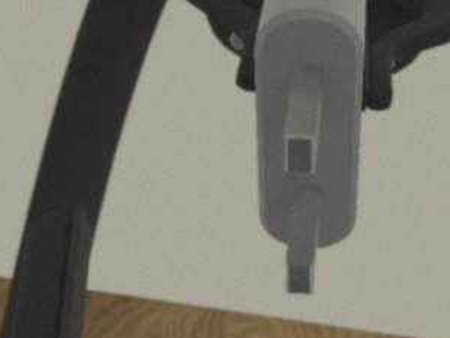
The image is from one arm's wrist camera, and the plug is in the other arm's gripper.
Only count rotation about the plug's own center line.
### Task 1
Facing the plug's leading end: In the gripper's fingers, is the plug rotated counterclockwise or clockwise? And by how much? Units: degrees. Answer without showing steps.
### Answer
7° counterclockwise

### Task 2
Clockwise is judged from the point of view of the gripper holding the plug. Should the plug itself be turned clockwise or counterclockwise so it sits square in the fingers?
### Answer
counterclockwise

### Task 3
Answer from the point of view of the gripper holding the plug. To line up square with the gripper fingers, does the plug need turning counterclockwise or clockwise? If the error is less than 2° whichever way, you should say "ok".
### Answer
counterclockwise
